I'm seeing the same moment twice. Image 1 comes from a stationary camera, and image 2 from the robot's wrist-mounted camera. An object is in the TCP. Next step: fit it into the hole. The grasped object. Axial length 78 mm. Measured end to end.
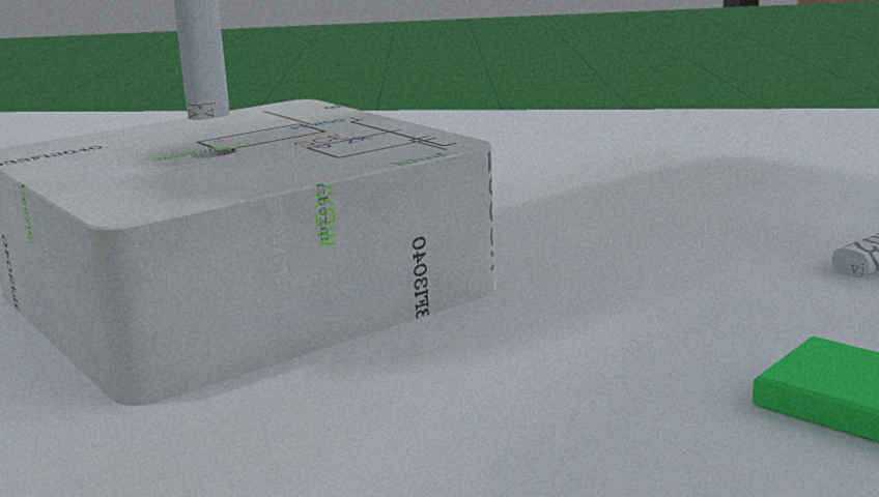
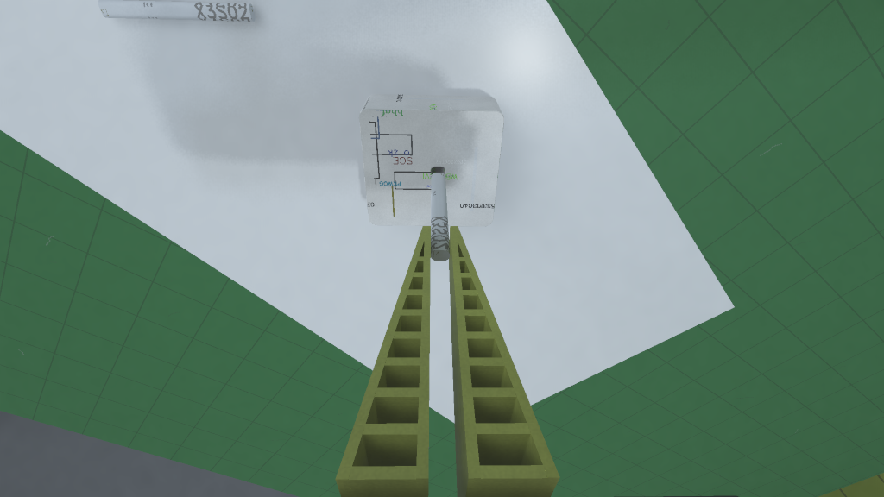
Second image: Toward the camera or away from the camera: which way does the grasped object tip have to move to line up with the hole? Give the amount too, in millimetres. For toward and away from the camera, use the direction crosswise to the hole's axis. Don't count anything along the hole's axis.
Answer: Toward, 0.2 mm
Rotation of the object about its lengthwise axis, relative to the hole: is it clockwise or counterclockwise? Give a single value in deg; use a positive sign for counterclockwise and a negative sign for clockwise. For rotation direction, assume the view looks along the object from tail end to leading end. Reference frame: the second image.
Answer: 0.0
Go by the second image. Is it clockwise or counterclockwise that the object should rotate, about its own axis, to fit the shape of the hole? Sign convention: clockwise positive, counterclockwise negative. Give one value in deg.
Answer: 0.0
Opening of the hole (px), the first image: [213, 152]
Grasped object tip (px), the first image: [208, 116]
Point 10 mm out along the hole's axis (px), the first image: [208, 102]
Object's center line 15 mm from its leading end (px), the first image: [200, 38]
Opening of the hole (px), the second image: [438, 171]
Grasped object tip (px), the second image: [438, 177]
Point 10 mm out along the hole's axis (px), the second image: [438, 178]
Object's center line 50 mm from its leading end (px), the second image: [439, 221]
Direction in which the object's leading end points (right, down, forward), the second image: [-0.02, -0.57, 0.82]
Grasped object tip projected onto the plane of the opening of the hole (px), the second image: [438, 171]
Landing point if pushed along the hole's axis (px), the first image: [213, 152]
